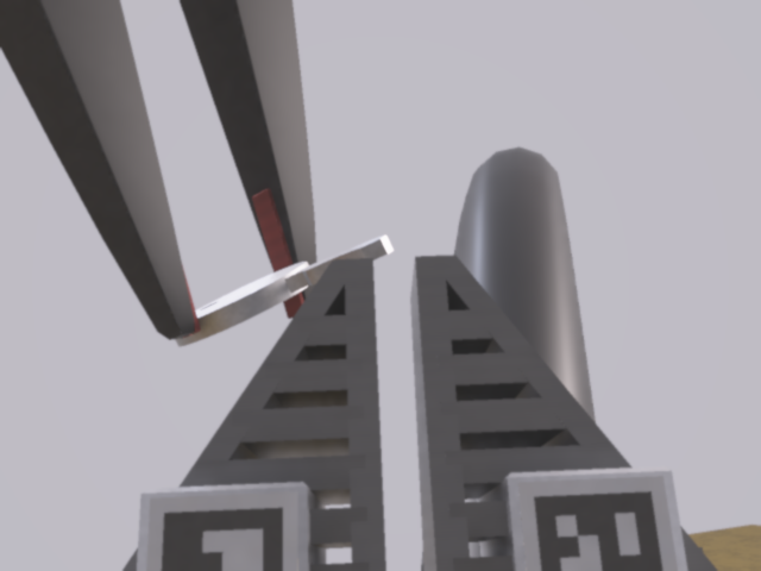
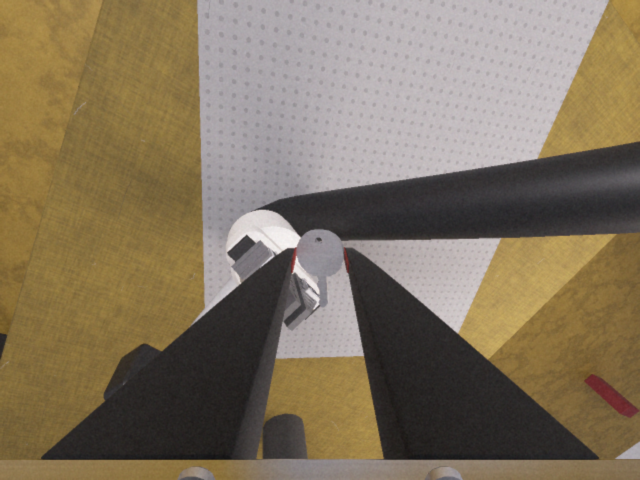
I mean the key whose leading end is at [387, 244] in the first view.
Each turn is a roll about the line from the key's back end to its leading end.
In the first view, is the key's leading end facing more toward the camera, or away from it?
toward

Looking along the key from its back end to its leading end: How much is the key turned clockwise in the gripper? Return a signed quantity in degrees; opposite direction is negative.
16

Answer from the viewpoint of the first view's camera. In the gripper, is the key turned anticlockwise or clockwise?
anticlockwise

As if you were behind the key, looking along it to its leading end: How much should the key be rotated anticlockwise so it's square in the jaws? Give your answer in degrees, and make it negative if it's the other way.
16
